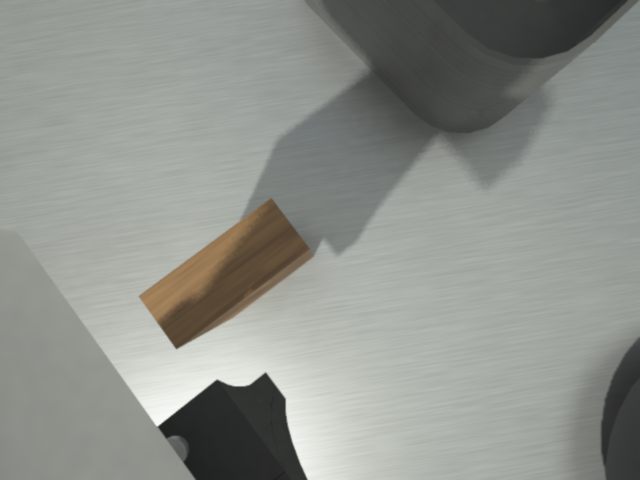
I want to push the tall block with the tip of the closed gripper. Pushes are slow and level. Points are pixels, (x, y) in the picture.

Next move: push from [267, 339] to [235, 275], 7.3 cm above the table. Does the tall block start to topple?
Yes
